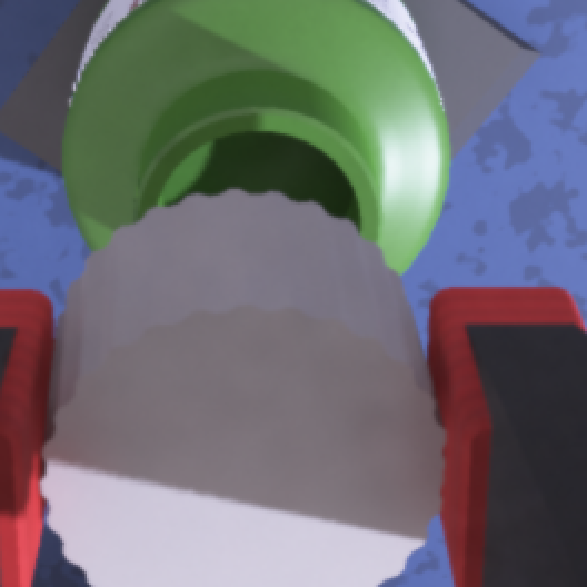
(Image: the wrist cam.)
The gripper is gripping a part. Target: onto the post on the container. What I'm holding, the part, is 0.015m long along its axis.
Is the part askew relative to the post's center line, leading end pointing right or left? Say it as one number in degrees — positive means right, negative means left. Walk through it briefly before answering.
Leading end at (236, 348)
10 mm back along its center line: (242, 431)
If it were straight, that would be at (235, 421)
The difference has a component of 6.7 px right
At about 14.71 px/mm, that's 6.7 / 14.71 = 0.5 mm
Its rear end leans asin(0.5 / 10) = 3° that way, so its leading end points left
Answer: -3
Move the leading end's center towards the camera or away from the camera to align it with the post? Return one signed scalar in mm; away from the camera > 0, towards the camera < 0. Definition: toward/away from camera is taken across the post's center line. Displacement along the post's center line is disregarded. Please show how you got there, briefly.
Leading end at (236, 348), post at (258, 226)
Gap along the axis ≈ 12.5 mm
Pushed straight on, it lands at (236, 272)
Its miss has a component of 46.0 px away from the camera
Scale that way ≈ 11.19 px/mm
Offset = 46.0 / 11.19 = 4.1 mm
Answer: -4.1
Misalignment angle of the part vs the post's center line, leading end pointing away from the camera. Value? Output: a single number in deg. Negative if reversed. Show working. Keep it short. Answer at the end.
If it were straight, the part would be seen about 29° from end-on
It's seen about 34° from end-on
Its rear end leans 34 - 29 = 5° away from the camera, so its leading end points towards the camera
Answer: -5
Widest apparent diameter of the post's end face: 241 px
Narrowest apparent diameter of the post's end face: 218 px
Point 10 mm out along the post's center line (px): (259, 283)
